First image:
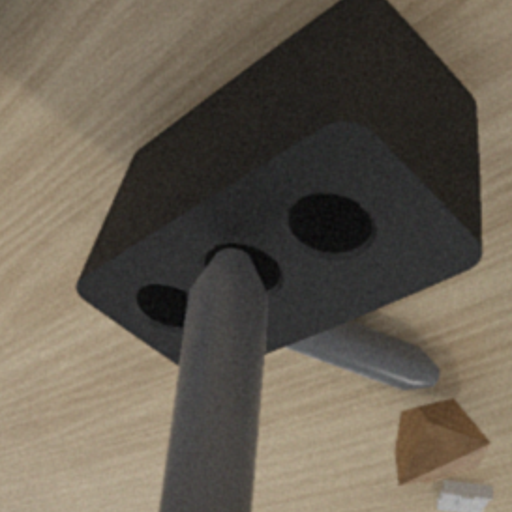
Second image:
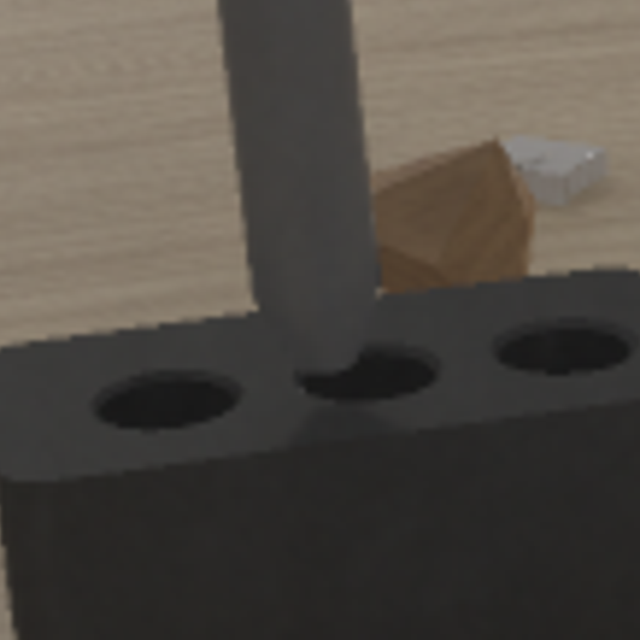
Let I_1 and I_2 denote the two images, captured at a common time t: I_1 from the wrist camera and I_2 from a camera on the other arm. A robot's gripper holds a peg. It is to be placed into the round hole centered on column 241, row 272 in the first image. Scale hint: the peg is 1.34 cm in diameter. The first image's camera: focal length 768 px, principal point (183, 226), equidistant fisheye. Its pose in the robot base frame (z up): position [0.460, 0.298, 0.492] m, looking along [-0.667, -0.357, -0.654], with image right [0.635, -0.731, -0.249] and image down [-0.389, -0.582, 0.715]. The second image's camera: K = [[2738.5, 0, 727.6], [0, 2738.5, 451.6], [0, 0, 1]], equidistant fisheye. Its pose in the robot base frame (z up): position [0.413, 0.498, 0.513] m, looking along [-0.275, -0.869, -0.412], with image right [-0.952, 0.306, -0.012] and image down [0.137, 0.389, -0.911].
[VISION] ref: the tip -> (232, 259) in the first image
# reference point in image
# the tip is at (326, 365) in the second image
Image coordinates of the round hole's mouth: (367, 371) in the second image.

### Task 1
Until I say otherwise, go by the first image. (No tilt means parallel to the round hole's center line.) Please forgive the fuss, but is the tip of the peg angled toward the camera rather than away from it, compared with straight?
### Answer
Yes

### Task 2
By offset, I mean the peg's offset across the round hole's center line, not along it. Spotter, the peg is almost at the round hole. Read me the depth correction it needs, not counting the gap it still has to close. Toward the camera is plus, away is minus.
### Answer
-7.8 mm

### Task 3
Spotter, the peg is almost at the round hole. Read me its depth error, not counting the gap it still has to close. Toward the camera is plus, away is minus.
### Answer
+7.8 mm

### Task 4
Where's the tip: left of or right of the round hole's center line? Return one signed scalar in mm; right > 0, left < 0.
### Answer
-2.1

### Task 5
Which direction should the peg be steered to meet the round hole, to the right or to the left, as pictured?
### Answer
It should be steered to the right.

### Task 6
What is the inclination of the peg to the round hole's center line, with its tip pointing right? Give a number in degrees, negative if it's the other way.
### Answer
-8
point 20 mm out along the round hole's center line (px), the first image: (216, 362)
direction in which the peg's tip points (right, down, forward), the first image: [0.12, -0.79, 0.61]
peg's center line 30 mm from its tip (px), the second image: (292, 76)
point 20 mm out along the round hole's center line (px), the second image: (356, 191)
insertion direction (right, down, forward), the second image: [0.01, 0.91, 0.41]
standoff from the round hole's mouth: 3.8 mm
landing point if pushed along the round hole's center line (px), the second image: (328, 400)
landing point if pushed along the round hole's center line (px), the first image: (237, 243)

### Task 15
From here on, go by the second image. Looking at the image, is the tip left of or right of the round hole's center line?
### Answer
left

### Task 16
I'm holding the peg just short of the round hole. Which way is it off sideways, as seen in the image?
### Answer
Left.
